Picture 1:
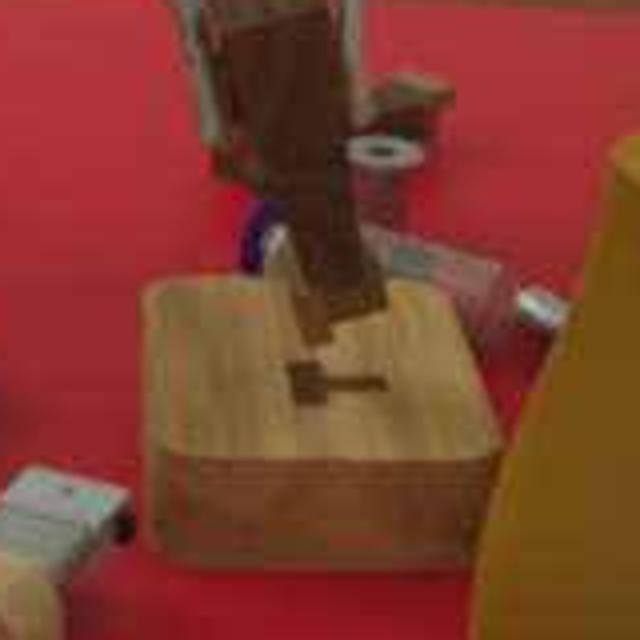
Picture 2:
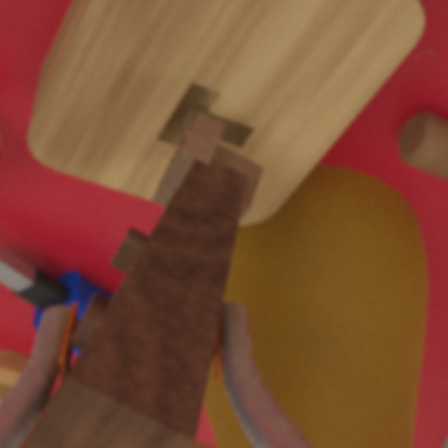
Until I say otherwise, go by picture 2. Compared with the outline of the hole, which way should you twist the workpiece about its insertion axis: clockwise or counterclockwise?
Twist it clockwise.
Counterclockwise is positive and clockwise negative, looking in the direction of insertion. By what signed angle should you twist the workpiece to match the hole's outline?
-4°
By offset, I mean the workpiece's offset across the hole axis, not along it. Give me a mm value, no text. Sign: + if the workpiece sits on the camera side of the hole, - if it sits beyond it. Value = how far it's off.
3.5
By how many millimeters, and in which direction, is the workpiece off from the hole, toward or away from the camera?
3.5 mm toward the camera
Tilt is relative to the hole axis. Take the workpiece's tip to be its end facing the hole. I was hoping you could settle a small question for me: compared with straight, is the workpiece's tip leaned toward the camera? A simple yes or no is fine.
No
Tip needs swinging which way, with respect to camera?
Toward the camera.
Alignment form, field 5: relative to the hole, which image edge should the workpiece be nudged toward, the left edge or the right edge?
Left edge
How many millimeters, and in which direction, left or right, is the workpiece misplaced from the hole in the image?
2.6 mm, right
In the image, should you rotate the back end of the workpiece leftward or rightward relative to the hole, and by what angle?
Rightward, 17°
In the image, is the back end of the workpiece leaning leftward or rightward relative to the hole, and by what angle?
Leftward, 17°
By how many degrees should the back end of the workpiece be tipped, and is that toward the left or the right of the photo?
17°, toward the right.
